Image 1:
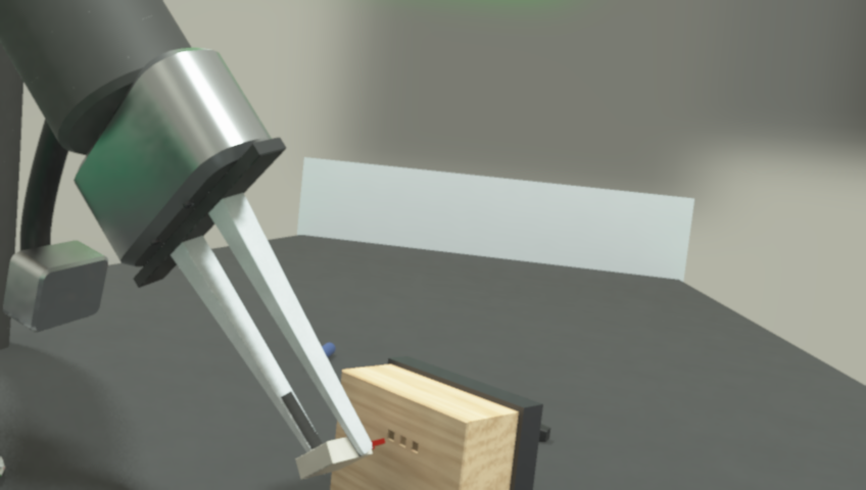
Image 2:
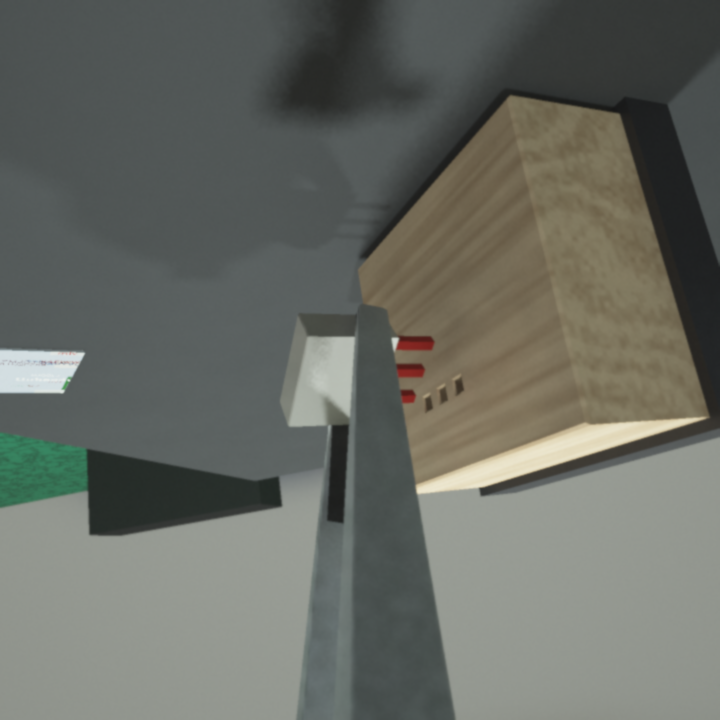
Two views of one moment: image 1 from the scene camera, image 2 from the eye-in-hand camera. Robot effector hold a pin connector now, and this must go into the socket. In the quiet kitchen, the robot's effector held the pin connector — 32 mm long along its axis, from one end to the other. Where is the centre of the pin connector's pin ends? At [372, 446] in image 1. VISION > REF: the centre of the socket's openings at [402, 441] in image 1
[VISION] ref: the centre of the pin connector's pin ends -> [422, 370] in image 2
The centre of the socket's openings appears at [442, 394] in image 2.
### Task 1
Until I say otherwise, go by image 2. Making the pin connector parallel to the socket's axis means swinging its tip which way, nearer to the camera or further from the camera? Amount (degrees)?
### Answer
2° further

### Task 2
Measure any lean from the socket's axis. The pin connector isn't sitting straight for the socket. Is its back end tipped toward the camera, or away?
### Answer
Away

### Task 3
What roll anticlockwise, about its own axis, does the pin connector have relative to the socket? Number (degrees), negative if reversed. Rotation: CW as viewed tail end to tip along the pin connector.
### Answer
35

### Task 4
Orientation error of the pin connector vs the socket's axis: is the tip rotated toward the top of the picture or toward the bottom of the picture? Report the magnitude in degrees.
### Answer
1° down

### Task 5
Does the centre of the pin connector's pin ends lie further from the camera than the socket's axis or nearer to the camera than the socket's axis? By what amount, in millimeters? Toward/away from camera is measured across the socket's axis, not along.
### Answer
7.2 mm nearer

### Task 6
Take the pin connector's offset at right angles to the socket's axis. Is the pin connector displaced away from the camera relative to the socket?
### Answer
No
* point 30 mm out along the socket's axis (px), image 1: [348, 451]
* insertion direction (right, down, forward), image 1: [0.72, 0.03, 0.69]
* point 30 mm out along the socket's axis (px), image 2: [332, 398]
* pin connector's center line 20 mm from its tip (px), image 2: [344, 370]
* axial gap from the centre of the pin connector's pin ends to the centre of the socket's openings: 9.6 mm
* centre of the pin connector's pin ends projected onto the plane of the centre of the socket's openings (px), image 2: [456, 369]
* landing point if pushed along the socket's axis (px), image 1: [389, 443]
